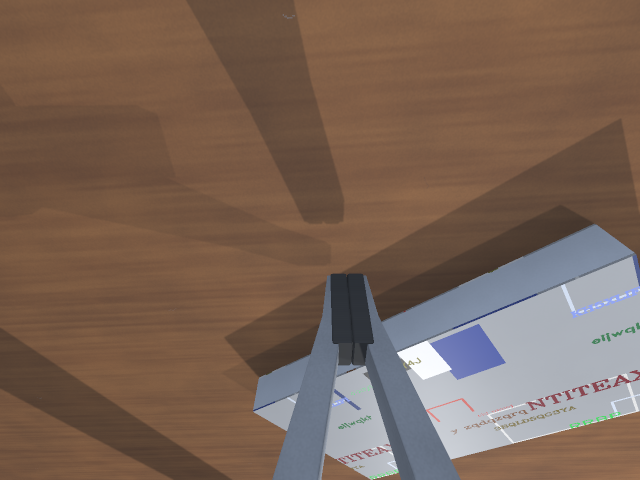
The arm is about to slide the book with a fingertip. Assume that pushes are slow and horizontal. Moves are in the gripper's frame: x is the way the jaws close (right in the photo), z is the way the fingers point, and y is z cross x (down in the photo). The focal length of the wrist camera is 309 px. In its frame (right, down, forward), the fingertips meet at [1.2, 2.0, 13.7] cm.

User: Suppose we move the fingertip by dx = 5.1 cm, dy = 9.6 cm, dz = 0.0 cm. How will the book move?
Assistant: It slides, and turns counterclockwise by about 10° (seen from above).
